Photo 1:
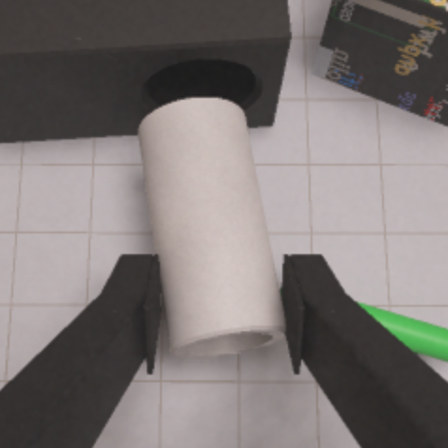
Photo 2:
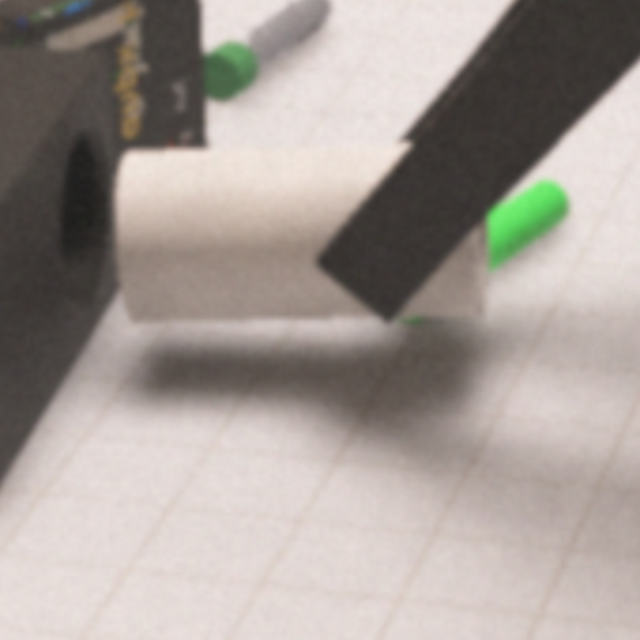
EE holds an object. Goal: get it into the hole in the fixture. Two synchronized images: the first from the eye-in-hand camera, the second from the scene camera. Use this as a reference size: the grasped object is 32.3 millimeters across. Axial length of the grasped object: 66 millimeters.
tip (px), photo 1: [191, 127]
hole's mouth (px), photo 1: [202, 92]
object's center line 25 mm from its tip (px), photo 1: [205, 204]
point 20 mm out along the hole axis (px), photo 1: [206, 154]
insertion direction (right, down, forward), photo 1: [-0.07, -0.97, 0.24]
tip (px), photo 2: [131, 238]
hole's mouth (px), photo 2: [85, 217]
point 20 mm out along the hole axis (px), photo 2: [187, 222]
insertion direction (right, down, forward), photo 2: [-0.97, -0.08, 0.24]
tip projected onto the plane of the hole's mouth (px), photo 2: [81, 235]
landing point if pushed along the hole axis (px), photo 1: [189, 97]
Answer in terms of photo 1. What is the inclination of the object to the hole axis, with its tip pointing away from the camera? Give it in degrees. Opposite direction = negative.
2.5
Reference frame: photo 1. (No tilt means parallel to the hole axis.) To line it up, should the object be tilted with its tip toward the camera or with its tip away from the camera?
Tilt it 2.5° with its tip toward the camera.
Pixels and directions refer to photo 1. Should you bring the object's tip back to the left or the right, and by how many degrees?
The right, 5.4°
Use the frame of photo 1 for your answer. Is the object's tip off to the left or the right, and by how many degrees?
The left, 5.4°
